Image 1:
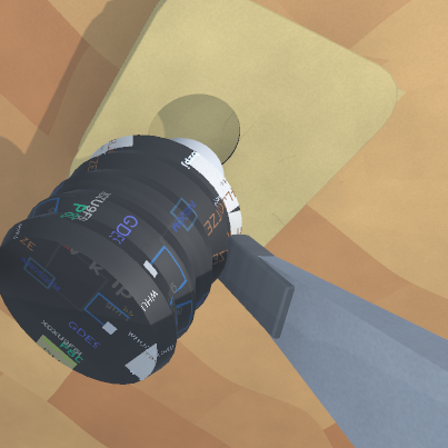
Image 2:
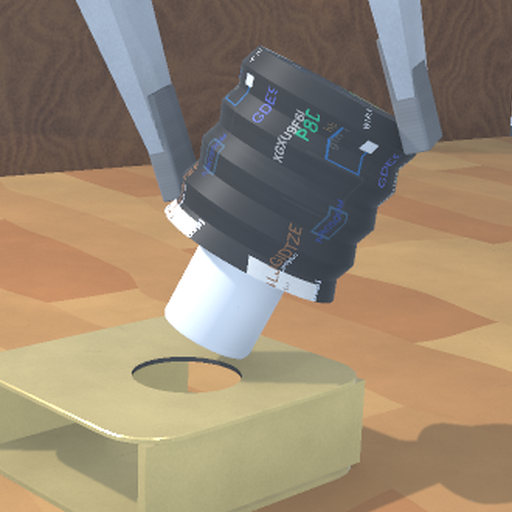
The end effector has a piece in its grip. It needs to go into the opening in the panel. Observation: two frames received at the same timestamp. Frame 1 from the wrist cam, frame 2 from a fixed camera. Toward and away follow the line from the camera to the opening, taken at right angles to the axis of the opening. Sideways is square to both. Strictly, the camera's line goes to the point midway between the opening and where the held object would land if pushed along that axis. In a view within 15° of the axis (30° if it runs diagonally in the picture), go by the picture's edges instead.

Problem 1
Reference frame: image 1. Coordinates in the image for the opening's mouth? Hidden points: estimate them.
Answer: [192, 137]

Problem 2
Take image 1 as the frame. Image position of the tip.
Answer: [185, 171]

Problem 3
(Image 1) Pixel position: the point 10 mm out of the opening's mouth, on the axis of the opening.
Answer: [194, 145]

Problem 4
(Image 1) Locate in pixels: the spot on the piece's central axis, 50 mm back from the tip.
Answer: [123, 245]

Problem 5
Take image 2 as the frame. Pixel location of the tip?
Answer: [205, 334]

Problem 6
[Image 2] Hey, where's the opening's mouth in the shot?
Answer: [186, 374]

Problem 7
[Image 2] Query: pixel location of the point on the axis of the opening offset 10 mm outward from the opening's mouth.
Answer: [187, 342]

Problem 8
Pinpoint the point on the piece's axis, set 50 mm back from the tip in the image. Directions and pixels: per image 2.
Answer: [283, 192]

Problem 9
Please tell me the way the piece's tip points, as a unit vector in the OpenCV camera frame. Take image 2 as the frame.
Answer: [-0.46, 0.85, 0.24]

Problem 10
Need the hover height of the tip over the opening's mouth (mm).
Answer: 9.9 mm

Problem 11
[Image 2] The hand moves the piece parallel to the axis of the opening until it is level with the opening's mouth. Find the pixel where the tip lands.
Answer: [204, 365]

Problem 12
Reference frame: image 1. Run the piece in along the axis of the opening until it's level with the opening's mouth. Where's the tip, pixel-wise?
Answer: [183, 161]

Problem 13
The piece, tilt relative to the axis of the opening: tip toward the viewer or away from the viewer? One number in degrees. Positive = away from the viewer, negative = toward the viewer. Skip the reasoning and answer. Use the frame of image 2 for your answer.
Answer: -1

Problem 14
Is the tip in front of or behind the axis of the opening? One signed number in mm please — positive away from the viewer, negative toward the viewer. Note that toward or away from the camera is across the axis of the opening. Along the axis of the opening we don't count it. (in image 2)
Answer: 8.9

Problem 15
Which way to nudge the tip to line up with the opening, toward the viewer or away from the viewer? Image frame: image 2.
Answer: toward

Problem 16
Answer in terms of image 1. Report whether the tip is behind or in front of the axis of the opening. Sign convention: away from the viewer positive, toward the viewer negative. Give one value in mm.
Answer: 9.3

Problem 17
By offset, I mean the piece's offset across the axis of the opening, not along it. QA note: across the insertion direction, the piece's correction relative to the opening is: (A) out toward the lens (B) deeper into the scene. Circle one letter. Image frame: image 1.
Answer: A

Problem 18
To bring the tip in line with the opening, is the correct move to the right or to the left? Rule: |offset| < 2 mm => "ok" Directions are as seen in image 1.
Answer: right

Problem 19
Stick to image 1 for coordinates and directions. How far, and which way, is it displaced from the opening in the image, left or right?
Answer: 4.8 mm left
